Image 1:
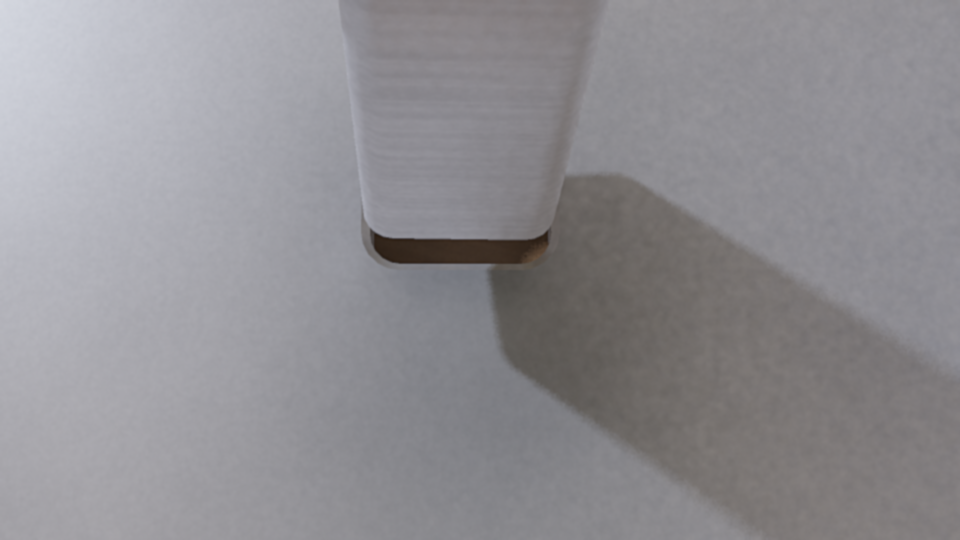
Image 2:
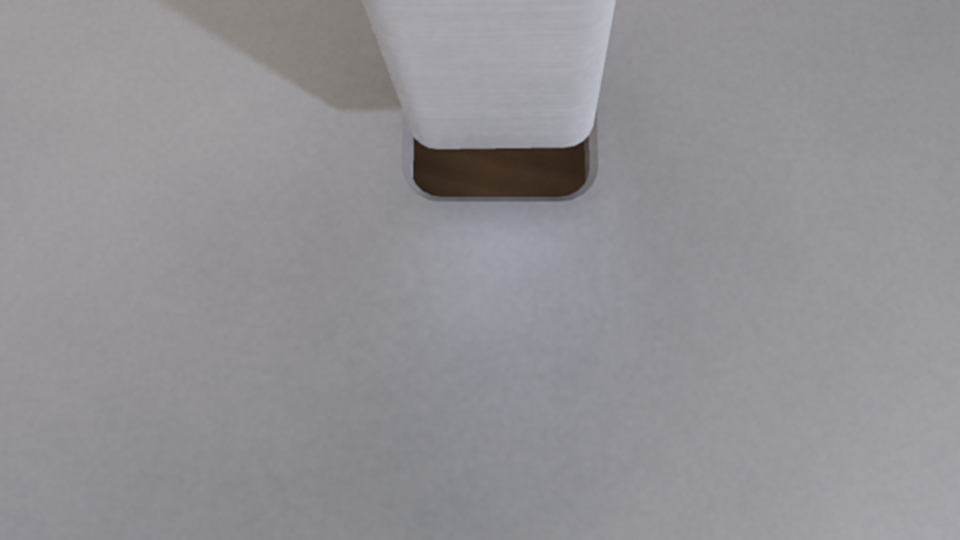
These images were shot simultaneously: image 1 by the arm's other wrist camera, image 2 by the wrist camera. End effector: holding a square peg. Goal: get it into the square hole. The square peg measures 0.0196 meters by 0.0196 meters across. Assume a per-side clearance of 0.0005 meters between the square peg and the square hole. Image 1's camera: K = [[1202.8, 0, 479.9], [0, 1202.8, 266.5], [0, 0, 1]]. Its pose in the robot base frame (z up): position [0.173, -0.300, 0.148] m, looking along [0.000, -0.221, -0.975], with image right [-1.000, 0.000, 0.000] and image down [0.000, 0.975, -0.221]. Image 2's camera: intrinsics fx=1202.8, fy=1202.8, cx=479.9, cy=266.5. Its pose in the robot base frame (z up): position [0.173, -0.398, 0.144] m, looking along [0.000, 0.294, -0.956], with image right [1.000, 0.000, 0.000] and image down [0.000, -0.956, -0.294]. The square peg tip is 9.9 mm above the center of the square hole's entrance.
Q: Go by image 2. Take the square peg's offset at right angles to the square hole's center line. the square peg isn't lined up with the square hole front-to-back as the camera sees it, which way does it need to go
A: forward, toward the camera
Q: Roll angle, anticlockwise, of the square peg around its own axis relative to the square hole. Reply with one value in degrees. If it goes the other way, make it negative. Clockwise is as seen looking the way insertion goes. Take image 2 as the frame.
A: 0.0
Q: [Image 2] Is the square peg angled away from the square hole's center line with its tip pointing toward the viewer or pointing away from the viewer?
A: Away
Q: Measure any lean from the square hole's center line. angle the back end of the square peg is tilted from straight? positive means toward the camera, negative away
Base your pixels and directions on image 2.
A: +8.1°
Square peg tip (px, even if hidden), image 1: x=459, y=156
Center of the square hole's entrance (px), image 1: x=460, y=174
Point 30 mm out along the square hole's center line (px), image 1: x=455, y=74
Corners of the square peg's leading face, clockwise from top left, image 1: x=379, y=83, x=538, y=86, x=542, y=233, x=374, y=231
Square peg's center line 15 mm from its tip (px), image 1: x=463, y=86
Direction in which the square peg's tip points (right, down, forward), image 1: [-0.04, 0.35, 0.93]
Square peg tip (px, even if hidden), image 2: x=501, y=62
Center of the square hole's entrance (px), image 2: x=499, y=110
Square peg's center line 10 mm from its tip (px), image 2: x=498, y=29
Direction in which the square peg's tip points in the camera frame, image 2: [0.04, 0.16, 0.99]
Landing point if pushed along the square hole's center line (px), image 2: x=499, y=101
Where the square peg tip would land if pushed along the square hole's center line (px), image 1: x=460, y=183
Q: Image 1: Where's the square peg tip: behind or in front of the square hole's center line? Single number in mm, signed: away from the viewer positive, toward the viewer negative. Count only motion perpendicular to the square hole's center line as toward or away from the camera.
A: -1.1
